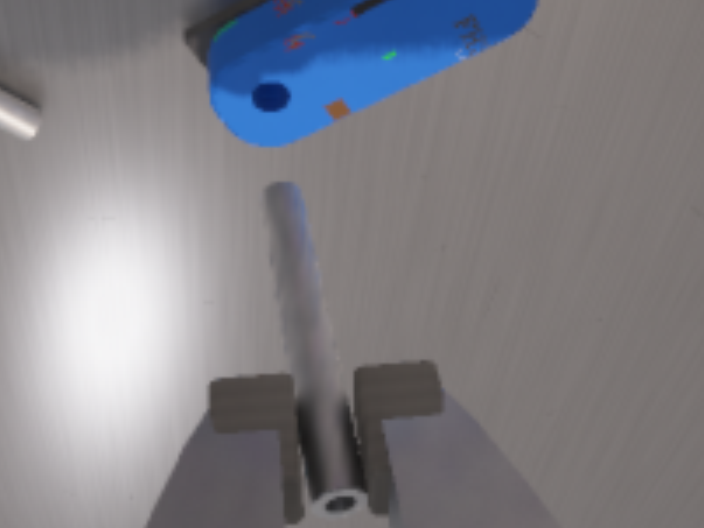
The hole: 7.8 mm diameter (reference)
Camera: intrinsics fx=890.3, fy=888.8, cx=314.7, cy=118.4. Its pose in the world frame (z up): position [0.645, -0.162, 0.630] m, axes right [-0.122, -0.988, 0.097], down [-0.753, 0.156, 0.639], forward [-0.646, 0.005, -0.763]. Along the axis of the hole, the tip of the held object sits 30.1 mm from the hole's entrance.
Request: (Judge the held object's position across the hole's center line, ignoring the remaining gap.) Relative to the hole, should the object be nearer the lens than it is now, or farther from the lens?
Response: Farther
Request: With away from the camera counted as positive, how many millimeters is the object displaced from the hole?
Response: -1.9 mm
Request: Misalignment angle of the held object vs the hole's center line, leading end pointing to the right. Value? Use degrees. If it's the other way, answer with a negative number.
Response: -4
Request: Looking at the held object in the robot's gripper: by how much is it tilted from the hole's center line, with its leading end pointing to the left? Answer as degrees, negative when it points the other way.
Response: +4
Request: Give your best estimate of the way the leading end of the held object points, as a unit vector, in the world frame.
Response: [0.01, 0.07, -1.00]
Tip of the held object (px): [280, 197]
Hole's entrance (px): [271, 97]
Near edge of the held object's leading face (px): [279, 181]
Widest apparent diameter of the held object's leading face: 44 px
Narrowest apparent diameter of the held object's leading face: 31 px
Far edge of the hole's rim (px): [272, 112]
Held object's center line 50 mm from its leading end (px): [333, 466]
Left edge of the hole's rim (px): [251, 99]
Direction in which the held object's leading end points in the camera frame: [-0.16, -0.63, 0.76]
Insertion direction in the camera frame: [-0.10, -0.64, 0.76]
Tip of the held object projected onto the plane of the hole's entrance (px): [270, 89]
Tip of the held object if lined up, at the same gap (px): [281, 205]
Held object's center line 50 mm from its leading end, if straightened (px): [306, 470]
